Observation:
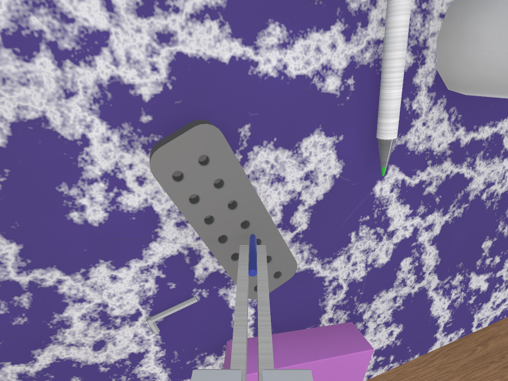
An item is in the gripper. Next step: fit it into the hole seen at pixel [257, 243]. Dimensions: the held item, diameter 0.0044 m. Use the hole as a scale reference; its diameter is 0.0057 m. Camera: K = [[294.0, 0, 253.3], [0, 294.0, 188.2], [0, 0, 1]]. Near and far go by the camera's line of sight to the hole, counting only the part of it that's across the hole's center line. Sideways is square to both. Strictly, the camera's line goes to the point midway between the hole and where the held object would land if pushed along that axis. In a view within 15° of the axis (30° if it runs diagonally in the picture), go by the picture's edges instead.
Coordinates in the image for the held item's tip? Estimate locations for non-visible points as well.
(252, 235)
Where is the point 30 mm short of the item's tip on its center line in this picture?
(252, 266)
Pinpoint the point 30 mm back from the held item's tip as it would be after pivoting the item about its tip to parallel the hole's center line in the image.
(270, 263)
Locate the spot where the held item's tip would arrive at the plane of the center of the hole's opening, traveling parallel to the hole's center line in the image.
(252, 235)
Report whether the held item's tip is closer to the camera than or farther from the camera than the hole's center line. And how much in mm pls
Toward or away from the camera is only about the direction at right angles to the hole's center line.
closer, 6.9 mm
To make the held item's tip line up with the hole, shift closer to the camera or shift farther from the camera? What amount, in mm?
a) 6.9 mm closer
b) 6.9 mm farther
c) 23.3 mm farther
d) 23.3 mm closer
b
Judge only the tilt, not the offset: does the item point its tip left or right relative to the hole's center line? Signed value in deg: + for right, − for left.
+17
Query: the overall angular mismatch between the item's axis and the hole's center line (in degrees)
18 deg
